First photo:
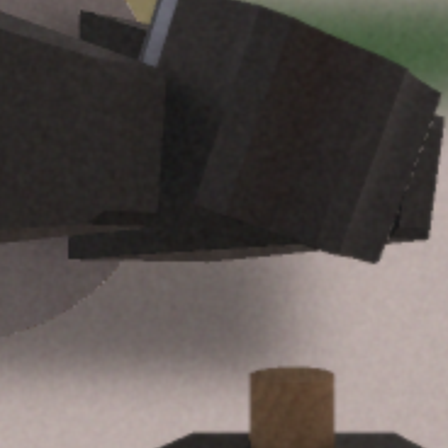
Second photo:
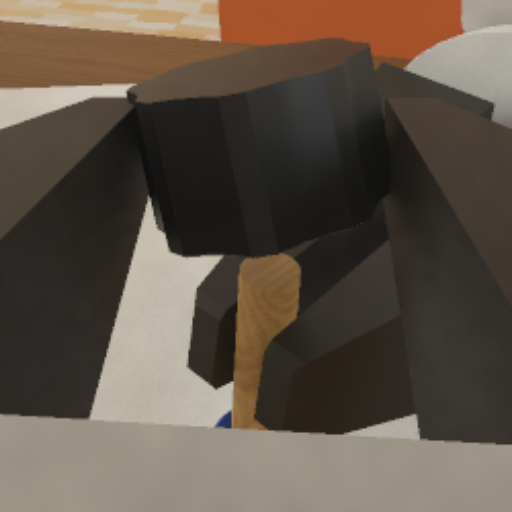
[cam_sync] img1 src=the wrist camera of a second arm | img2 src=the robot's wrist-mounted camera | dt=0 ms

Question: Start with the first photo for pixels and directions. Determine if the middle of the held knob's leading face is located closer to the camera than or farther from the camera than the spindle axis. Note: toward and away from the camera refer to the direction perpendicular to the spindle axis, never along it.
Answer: farther
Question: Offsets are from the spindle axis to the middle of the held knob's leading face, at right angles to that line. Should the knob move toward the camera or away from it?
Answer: toward
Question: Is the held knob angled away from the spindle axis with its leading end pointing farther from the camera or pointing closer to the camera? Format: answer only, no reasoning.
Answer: farther
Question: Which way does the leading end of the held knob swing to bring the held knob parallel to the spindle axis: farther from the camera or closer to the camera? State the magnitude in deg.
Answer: 2.1 degrees closer
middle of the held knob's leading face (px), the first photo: (243, 213)
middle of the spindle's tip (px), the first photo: (291, 374)
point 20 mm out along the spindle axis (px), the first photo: (290, 180)
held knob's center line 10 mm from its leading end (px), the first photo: (274, 124)
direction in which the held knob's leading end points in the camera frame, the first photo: [-0.35, 0.92, 0.19]
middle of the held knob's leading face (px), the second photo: (277, 206)
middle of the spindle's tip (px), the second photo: (270, 270)
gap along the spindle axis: 17 mm
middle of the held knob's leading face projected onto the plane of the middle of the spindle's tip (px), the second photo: (269, 308)
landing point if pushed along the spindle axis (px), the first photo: (245, 364)
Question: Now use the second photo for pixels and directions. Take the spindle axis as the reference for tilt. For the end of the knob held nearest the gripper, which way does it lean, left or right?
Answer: left
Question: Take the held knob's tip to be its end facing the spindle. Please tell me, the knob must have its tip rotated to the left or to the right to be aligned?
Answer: To the left.
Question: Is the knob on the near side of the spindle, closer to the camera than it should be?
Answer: Yes
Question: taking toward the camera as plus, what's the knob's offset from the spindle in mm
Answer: +8 mm
